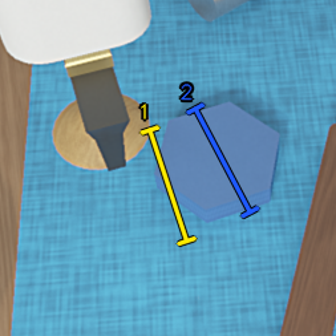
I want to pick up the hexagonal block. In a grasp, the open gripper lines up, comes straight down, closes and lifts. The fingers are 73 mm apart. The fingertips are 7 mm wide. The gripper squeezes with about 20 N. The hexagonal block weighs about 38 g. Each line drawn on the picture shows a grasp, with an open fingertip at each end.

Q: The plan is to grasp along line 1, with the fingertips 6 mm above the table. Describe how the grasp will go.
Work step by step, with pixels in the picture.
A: Open fingertips: (149, 130) and (186, 241)
Way in: clear.
The fingers overlap it by 8 mm from their tips.
They meet a corner or a slope.
That's too steep for friction to hold.
Answer: It slips out as the fingers close.
